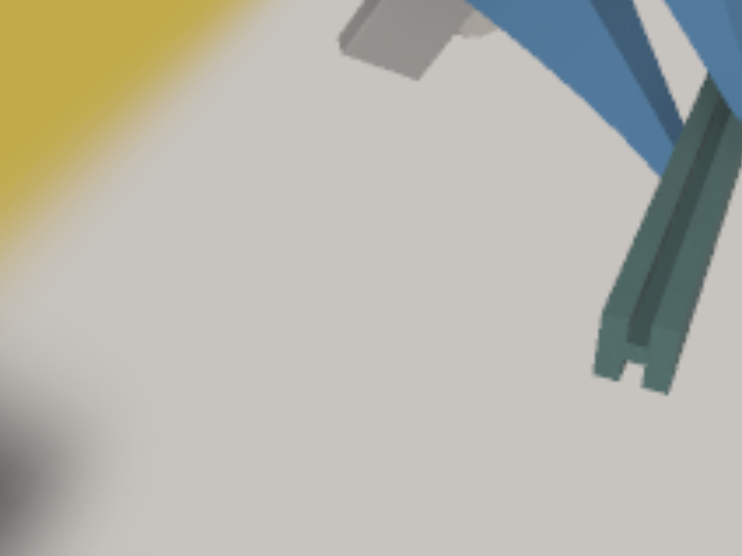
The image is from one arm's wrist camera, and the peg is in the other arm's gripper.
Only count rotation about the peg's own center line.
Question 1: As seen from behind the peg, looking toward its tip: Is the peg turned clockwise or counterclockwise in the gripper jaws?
clockwise

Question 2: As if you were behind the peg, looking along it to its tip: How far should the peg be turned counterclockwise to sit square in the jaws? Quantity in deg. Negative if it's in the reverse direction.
31.5

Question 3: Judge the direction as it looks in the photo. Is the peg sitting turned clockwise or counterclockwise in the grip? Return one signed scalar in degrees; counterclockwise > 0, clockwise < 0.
31.5

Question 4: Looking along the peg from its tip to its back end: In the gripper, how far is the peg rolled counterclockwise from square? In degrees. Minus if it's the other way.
31.5
